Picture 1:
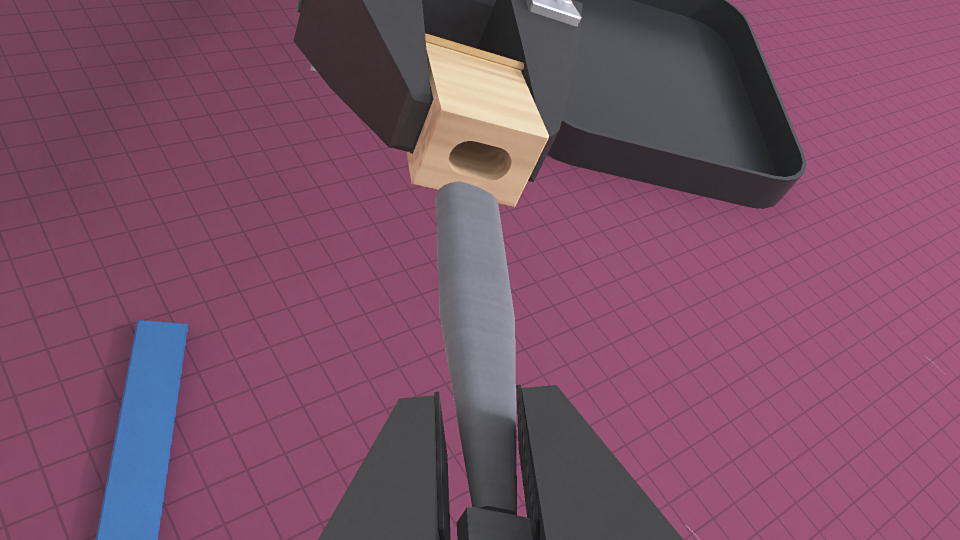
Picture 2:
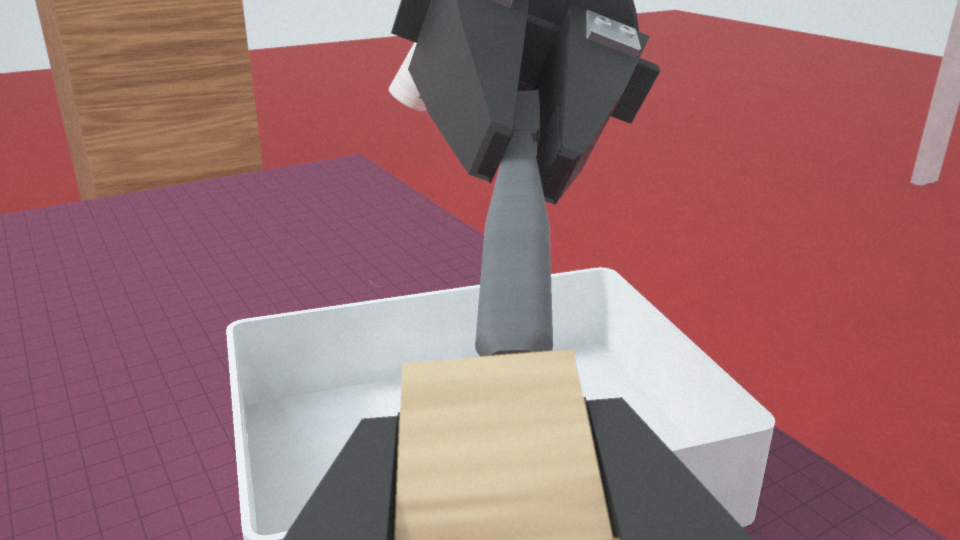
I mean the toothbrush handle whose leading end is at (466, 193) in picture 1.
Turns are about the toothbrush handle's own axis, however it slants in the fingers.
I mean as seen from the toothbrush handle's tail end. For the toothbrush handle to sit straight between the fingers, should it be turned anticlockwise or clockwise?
anticlockwise
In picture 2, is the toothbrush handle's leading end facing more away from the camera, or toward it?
toward
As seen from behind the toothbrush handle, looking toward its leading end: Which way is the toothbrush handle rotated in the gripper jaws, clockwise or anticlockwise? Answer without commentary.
clockwise
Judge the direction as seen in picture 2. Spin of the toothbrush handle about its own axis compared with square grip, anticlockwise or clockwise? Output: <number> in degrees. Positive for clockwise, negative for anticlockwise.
-26
